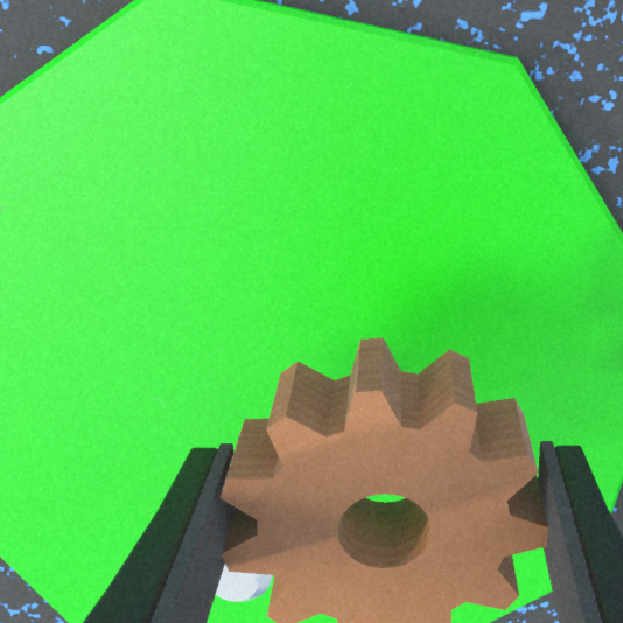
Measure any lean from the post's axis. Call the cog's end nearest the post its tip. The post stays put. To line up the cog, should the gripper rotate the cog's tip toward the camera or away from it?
Rotate the tip 2° away from the camera.

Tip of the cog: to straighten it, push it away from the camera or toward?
Away

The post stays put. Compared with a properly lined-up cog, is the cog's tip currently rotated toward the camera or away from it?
The tip is rotated 2° toward the camera.

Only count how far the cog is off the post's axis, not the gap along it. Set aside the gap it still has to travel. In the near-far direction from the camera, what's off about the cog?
It's too near the camera.

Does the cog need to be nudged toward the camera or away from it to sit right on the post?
Away from it

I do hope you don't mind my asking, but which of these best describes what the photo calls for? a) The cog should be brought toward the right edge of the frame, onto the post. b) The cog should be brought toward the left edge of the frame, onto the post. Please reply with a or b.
b

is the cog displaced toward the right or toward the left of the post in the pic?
toward the right

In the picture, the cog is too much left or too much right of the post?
Too much right
